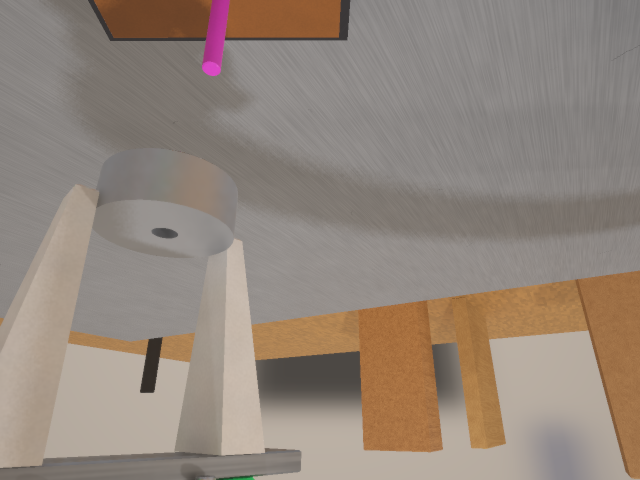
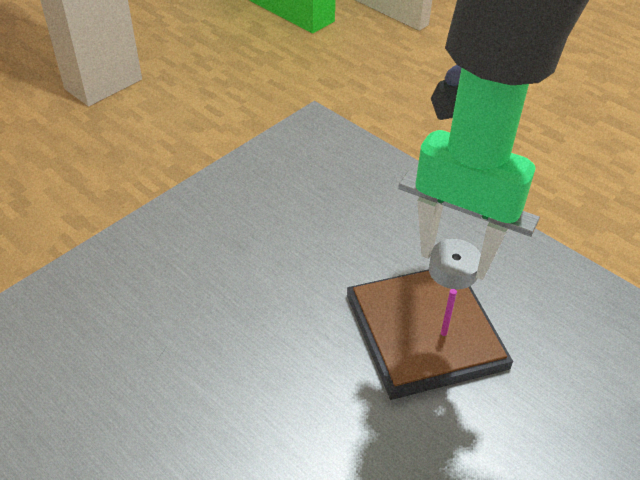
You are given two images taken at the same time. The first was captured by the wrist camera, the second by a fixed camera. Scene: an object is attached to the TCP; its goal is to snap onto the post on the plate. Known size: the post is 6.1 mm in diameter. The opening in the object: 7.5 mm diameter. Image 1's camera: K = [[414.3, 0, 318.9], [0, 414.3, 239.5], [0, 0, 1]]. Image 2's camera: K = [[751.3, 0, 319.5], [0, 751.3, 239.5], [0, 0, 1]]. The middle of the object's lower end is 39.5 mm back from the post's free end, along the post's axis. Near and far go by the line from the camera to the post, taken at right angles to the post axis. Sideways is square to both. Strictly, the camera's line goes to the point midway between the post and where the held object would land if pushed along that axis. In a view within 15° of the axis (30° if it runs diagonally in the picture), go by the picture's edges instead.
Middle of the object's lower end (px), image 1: (172, 186)
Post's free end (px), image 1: (211, 69)
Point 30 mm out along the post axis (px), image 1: (200, 144)
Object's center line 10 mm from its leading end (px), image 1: (167, 215)
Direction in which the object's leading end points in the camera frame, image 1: [0.00, -0.91, 0.41]
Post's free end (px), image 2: (453, 291)
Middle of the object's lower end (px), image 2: (453, 270)
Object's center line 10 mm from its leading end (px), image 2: (455, 262)
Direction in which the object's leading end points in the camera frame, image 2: [-0.02, 0.69, 0.72]
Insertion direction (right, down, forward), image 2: [-0.02, 0.69, 0.72]
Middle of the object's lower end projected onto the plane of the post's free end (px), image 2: (446, 301)
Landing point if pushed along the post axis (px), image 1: (188, 89)
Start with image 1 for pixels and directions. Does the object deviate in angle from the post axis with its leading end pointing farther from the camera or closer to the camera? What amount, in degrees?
0 degrees
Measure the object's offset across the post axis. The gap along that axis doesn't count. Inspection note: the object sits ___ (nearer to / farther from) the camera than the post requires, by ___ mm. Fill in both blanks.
Farther from, 11.8 mm
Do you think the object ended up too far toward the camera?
No
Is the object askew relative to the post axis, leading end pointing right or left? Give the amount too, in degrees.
0 degrees
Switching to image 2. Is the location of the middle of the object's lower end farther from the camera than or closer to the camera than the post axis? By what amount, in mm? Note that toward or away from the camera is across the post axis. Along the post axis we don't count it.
12.8 mm closer
